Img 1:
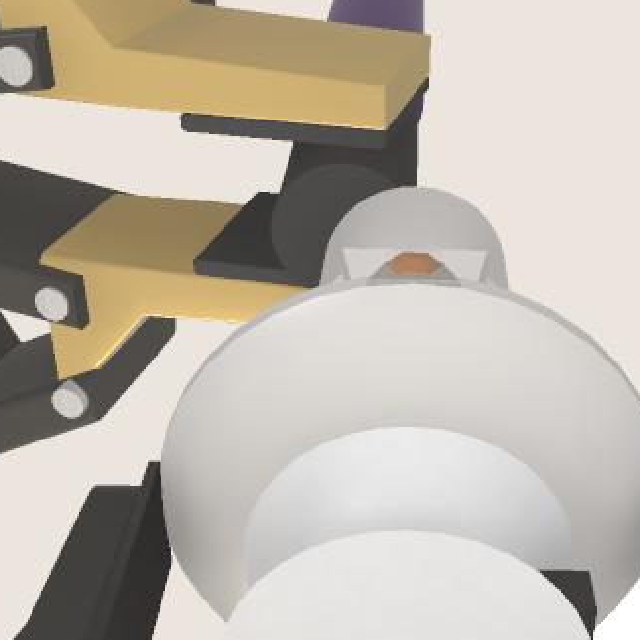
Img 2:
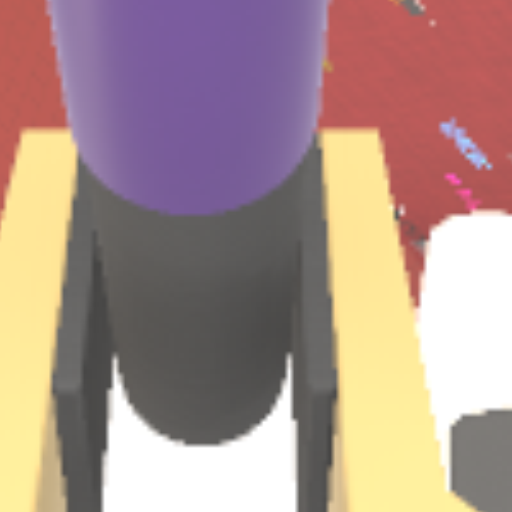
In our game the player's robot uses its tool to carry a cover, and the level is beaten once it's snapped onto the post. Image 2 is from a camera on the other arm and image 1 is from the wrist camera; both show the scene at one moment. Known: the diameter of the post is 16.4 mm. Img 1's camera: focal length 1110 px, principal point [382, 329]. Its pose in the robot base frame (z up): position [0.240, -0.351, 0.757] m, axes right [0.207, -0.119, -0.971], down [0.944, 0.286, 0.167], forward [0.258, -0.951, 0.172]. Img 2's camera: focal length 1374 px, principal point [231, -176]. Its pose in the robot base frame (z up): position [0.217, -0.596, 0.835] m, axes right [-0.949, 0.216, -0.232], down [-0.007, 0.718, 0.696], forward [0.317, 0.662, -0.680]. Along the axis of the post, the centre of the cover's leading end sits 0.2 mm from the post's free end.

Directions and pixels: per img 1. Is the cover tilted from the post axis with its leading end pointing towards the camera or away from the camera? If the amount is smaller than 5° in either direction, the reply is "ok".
ok
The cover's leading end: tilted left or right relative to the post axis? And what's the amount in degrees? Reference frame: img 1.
0.0°
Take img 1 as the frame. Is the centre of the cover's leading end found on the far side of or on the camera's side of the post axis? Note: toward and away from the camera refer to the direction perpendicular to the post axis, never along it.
Far side
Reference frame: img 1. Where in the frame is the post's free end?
[343, 232]
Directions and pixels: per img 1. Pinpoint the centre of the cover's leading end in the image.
[414, 269]
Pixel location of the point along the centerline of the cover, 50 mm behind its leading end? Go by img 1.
[408, 566]
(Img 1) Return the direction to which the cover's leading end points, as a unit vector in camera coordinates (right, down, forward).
[0.03, -0.49, 0.87]
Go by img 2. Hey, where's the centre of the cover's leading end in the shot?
[160, 278]
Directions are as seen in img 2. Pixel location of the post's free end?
[203, 357]
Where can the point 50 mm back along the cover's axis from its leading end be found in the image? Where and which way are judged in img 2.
[175, 446]
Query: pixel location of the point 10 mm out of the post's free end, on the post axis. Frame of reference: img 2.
[205, 395]
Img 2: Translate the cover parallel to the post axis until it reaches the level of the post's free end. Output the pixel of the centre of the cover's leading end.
[160, 277]
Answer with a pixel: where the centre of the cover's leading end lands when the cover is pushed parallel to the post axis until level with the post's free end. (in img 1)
[414, 269]
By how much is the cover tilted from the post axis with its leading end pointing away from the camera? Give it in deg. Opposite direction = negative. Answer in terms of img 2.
0.0
